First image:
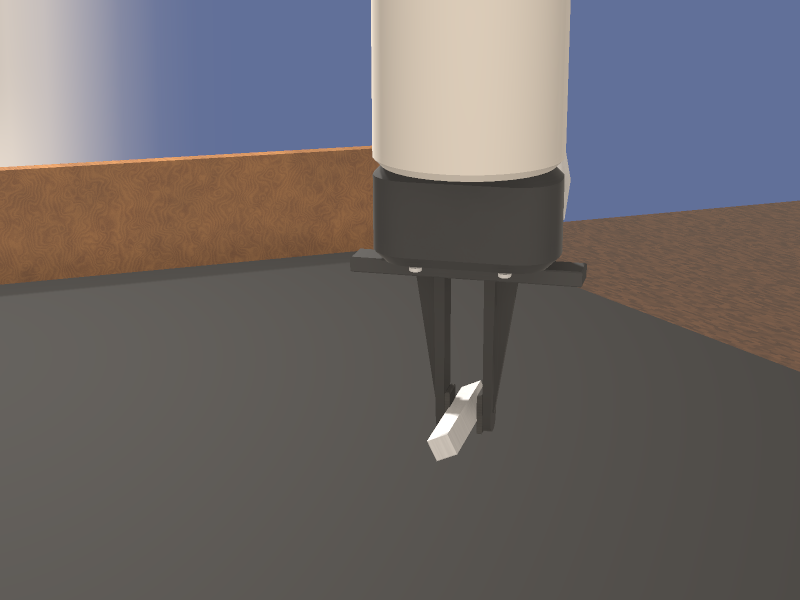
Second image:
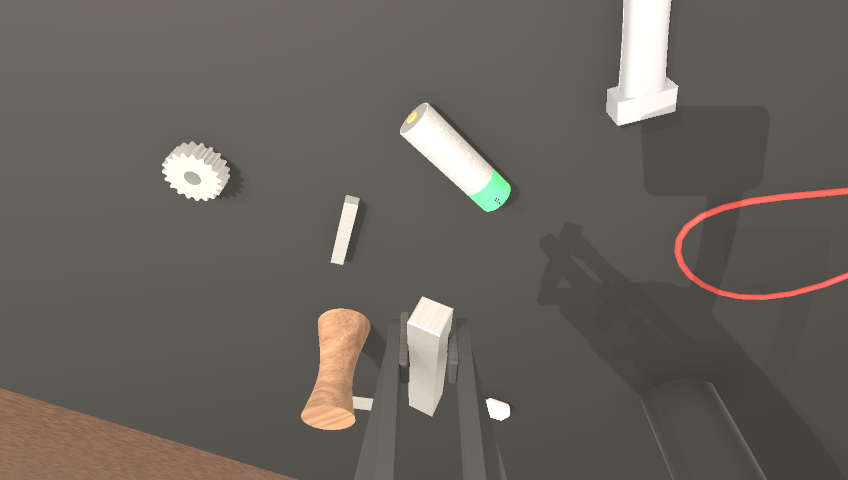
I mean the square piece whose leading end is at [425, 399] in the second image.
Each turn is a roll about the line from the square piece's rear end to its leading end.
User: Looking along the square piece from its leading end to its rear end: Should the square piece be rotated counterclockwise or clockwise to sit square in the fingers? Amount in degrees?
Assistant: Clockwise, 25 degrees
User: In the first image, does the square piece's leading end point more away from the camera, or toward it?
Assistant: Toward
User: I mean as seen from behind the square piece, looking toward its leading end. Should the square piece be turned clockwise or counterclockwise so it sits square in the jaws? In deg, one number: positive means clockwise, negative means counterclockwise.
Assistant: -25
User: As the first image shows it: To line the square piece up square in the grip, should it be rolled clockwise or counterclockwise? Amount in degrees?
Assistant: Clockwise, 25 degrees
